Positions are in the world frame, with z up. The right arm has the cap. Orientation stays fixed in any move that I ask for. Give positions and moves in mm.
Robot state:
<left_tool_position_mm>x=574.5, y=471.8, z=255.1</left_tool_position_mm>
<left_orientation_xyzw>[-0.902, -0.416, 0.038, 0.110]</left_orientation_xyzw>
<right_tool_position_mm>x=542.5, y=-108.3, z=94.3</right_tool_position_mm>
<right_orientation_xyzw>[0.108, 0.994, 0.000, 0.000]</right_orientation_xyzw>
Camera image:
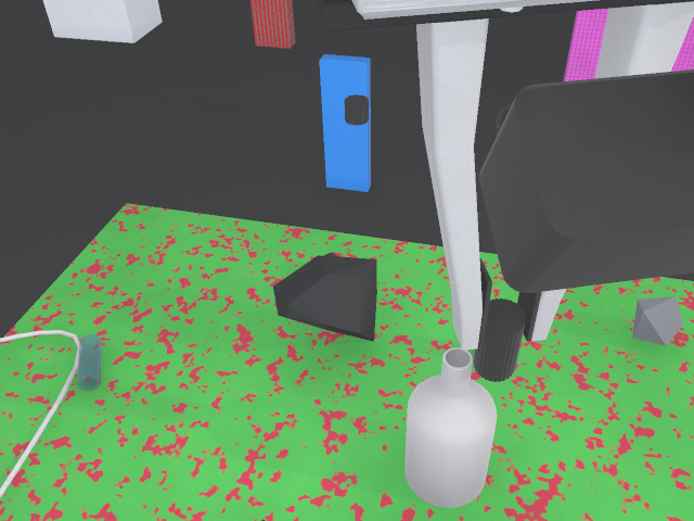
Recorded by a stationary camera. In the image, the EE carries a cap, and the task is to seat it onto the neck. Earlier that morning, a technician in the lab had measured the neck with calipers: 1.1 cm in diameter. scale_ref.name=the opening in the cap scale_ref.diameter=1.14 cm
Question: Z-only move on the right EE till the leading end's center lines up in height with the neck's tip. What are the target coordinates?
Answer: x=542.5, y=-108.3, z=92.8
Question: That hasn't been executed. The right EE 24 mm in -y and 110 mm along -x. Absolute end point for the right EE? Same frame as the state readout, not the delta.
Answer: x=432.5, y=-132.3, z=94.3
